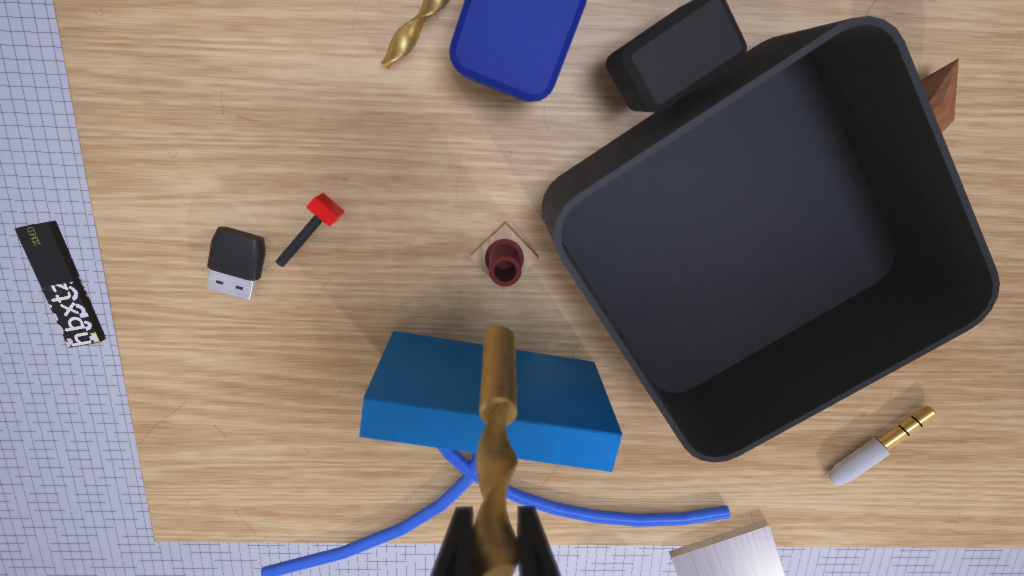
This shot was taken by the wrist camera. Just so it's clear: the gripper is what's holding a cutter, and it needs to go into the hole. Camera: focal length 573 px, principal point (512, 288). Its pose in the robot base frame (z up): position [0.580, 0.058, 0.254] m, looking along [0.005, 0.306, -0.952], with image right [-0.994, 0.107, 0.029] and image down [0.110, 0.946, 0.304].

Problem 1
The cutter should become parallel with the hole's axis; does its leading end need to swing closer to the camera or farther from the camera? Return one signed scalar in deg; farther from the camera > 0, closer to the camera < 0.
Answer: +8
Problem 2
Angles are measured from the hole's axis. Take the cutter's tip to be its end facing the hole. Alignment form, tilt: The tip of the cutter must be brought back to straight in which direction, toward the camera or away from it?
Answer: The tip must be brought back 8° away from the camera.
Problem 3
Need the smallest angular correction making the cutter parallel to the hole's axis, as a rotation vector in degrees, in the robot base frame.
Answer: [8, -2, 0]
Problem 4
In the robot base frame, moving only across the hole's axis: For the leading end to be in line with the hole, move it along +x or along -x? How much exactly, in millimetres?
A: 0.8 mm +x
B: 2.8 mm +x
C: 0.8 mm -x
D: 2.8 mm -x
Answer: D
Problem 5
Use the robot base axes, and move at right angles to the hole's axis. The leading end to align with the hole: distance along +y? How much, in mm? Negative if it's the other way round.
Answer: +1.0
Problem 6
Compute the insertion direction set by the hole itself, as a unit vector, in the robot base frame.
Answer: [0.00, 0.00, -1.00]
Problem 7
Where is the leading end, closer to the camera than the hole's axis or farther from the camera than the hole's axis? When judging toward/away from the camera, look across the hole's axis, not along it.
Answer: closer
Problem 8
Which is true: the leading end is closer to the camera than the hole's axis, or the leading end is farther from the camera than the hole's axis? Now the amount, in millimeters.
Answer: closer, 0.8 mm
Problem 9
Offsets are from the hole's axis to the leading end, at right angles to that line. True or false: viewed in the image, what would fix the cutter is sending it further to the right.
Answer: True
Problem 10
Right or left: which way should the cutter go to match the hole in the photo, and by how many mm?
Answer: Right, 2.9 mm
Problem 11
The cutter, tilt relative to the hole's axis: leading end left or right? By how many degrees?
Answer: right, 1°
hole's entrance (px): (505, 271)
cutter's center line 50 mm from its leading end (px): (497, 459)
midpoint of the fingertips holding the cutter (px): (495, 521)
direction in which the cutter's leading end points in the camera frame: [-0.01, -0.44, 0.90]
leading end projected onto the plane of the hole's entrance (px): (498, 269)
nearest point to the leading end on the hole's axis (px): (509, 340)
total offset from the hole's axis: 3.0 mm
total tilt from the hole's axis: 8°
